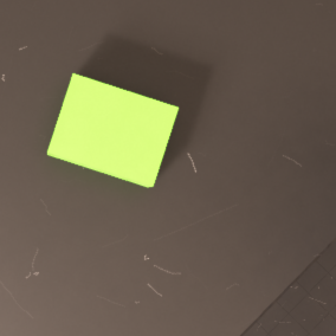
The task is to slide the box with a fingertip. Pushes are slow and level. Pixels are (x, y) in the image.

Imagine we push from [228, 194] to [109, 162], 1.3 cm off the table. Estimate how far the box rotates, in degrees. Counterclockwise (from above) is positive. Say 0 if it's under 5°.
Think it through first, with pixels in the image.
In the image, it goes mostly left.
The center of mass is at [111, 131].
The push's line passes below the center of mass.
Pushing left, below the center of mass, turns it clockwise.
Answer: -26
